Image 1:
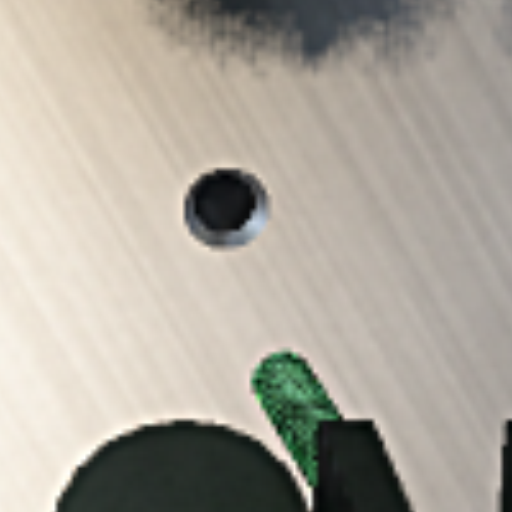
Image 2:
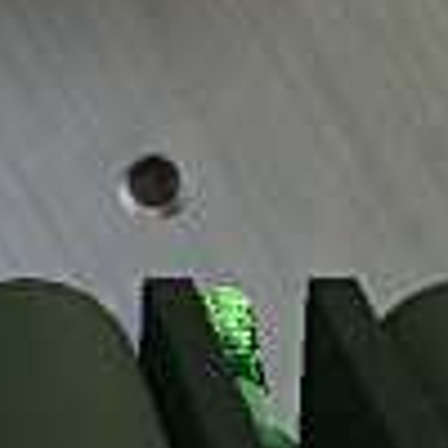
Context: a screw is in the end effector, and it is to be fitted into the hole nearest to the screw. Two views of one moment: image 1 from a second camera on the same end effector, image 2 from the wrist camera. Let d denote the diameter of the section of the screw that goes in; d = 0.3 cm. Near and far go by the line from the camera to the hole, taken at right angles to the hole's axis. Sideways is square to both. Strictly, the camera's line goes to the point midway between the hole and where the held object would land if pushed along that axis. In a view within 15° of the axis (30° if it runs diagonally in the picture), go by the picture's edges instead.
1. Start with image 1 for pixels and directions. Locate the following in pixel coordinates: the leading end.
(280, 377)
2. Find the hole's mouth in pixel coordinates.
(226, 208)
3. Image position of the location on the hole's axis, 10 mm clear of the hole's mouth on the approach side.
(258, 289)
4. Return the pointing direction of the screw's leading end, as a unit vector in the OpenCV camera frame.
[-0.15, -0.29, 0.95]
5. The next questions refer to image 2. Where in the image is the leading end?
(223, 311)
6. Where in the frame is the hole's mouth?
(155, 186)
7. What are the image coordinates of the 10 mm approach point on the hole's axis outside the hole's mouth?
(189, 262)
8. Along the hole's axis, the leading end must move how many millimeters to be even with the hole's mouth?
17.8 mm
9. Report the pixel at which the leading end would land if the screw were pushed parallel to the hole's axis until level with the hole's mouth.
(160, 172)
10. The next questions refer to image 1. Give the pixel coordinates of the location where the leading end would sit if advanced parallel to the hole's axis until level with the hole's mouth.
(221, 225)
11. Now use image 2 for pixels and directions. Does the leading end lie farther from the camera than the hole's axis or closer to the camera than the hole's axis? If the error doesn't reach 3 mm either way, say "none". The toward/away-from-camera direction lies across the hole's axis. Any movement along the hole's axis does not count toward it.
none
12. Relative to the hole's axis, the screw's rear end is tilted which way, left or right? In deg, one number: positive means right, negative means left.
-6
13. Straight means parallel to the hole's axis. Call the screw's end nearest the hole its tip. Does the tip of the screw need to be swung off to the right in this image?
No.
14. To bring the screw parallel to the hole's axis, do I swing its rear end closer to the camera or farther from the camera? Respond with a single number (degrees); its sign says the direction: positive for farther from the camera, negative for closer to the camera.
8
